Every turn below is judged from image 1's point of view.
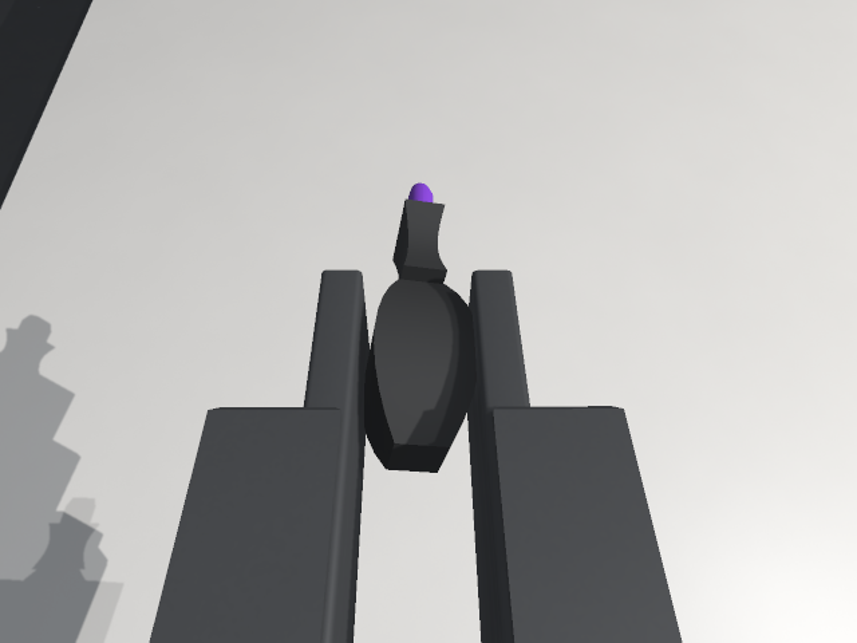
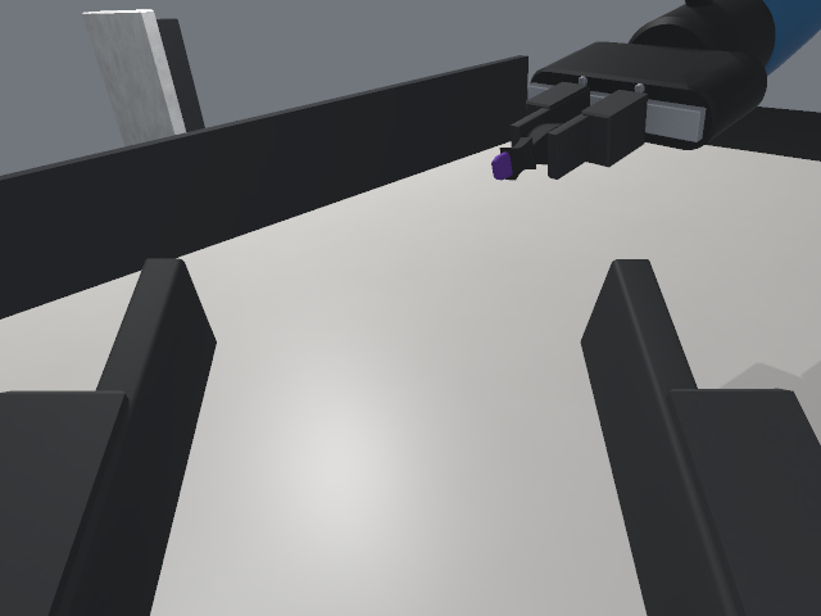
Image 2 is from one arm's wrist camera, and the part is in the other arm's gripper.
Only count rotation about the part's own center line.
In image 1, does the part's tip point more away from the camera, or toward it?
away
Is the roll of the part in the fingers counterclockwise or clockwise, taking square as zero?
clockwise
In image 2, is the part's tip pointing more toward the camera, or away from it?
toward
